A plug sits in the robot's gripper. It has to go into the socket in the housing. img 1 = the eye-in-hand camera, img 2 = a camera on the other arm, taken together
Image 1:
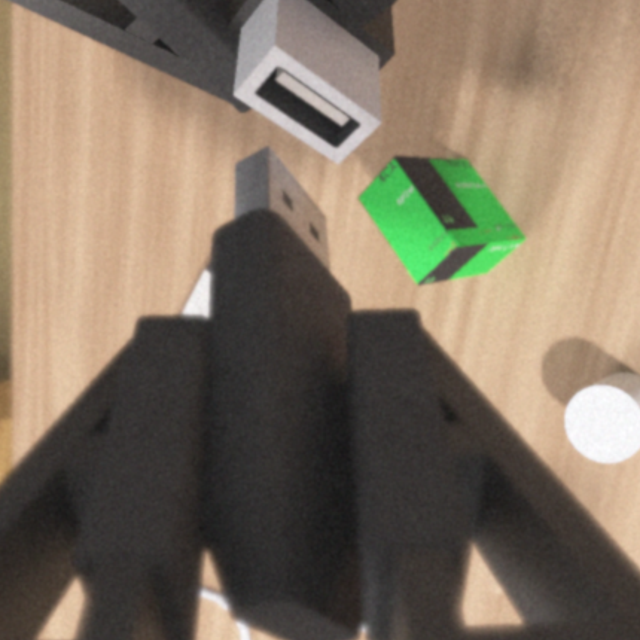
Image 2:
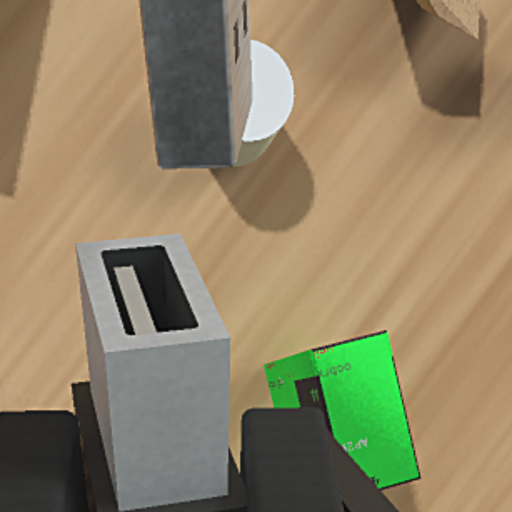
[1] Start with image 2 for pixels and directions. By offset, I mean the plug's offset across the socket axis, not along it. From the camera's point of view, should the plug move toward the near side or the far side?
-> Toward the near side.
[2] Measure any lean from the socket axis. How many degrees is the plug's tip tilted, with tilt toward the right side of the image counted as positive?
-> 4°
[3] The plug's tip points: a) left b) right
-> b
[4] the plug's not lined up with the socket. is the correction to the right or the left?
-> to the left
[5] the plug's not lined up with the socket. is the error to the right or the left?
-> to the right
